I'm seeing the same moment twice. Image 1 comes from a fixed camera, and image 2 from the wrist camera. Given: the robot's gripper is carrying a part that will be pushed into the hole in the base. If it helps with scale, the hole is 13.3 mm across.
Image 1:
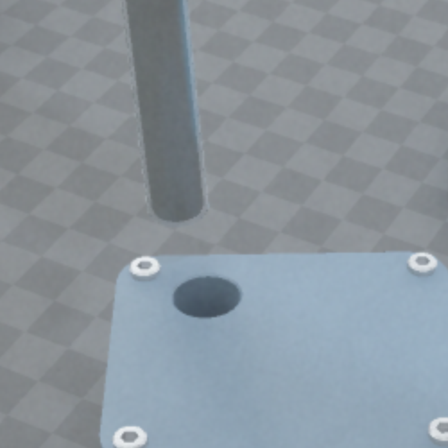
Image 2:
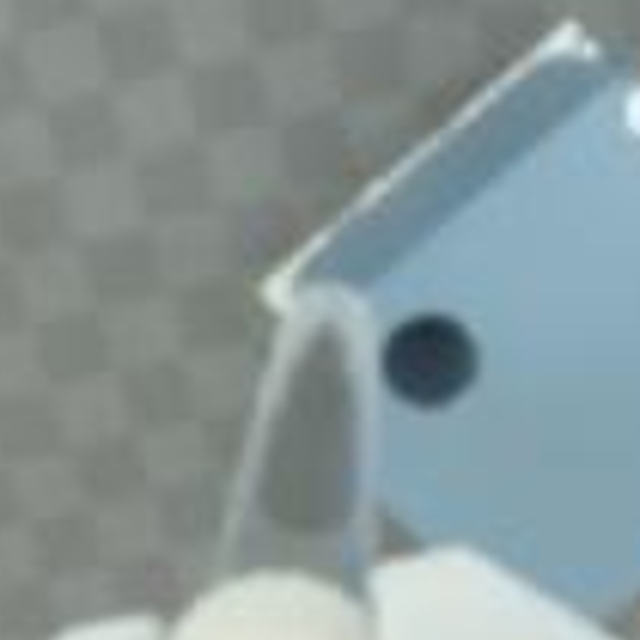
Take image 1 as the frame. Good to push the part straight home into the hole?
Not yet. Swing the part's rear end 2.4° right and 3.1° towards the camera, pivoting on its tip. Shift the part 4.5 mm right and 15.2 mm towards the camera. Then push it straight in.
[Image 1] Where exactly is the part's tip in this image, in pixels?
(178, 212)
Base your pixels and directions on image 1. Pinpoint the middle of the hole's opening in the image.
(206, 295)
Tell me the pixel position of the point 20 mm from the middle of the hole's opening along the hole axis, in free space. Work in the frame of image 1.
(202, 213)
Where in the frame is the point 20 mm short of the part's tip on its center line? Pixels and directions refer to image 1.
(168, 126)
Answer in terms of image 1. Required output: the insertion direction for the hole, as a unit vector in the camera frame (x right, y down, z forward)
[-0.06, 0.78, 0.62]
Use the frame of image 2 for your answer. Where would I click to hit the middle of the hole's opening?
(429, 362)
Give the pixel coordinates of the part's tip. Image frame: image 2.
(328, 327)
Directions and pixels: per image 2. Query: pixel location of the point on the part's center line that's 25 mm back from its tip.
(320, 386)
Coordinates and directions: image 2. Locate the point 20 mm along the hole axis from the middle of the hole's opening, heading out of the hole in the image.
(446, 410)
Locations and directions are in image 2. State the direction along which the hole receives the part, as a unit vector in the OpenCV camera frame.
[0.02, -0.42, 0.91]
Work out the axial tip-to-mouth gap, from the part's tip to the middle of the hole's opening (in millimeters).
9.5
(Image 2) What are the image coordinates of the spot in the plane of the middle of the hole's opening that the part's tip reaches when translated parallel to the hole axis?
(325, 309)
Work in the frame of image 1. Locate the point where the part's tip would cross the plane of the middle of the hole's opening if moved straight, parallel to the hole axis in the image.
(181, 250)
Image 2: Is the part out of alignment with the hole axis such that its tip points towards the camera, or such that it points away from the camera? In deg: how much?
1.4° away
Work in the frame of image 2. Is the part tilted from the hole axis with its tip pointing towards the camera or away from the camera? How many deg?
1.4° away
